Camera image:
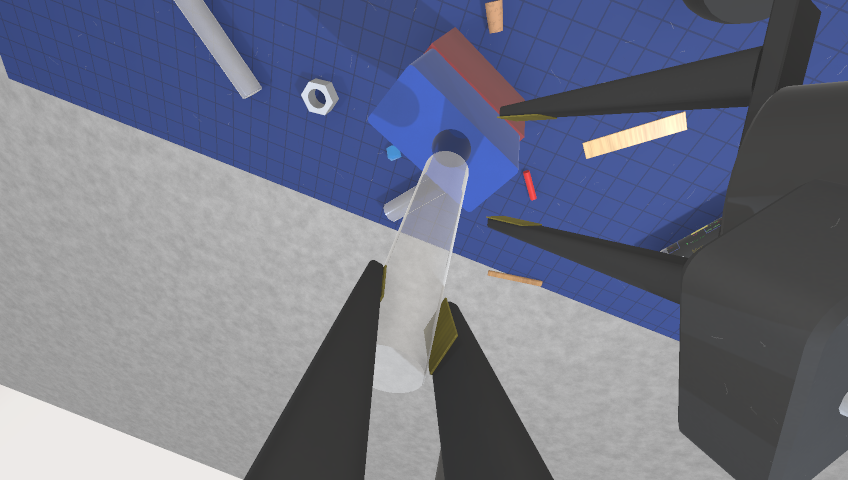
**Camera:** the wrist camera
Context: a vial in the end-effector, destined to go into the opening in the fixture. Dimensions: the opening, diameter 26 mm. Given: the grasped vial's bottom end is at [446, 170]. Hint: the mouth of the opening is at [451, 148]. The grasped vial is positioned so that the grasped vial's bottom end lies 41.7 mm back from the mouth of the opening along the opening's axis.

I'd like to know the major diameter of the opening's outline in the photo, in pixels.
40 px
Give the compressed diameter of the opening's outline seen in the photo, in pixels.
38 px
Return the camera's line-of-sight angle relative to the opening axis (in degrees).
23°
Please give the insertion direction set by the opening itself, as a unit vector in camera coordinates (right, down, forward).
[0.22, -0.55, 0.80]
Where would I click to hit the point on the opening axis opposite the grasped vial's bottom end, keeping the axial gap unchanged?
[439, 175]
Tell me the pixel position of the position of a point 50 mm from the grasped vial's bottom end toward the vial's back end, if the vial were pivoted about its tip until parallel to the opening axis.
[427, 215]
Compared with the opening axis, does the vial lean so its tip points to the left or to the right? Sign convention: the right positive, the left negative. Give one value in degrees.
-3
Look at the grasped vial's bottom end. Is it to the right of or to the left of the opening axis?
right
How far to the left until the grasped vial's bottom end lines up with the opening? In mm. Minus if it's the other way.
2.8
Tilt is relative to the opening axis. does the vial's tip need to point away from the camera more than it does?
yes
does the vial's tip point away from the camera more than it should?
no
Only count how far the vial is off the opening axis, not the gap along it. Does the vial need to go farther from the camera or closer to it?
Farther from the camera, by 4.6 mm.
